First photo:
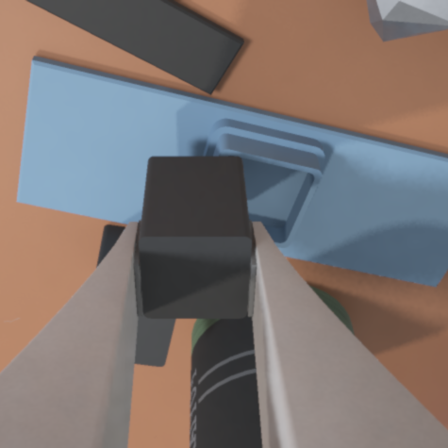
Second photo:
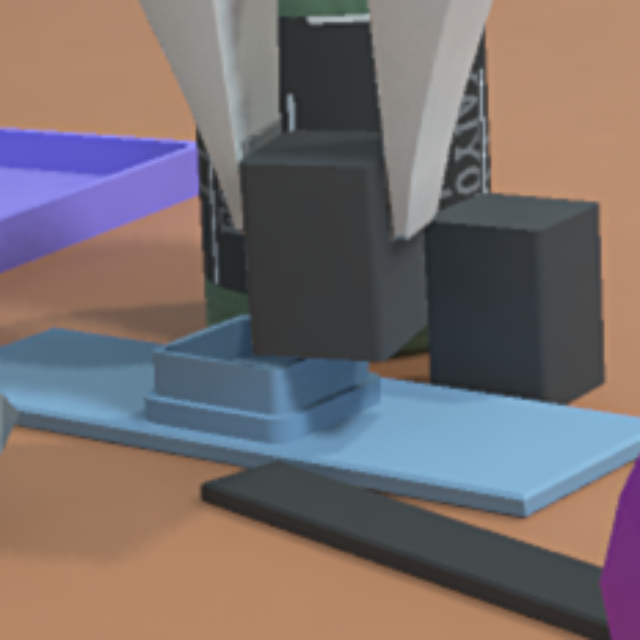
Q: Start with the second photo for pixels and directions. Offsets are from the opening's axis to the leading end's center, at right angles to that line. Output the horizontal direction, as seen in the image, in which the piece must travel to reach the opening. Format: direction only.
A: left
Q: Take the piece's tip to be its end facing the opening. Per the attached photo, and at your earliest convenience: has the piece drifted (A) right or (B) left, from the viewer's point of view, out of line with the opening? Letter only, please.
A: A
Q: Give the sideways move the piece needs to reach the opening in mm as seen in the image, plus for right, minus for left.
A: -14.1 mm
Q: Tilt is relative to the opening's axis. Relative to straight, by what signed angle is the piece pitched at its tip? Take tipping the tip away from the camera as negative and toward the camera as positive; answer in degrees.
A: -2°
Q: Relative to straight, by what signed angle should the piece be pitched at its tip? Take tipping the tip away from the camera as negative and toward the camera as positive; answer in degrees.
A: +2°
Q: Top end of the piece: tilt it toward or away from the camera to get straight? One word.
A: away
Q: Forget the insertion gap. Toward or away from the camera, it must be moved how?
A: Away from the camera
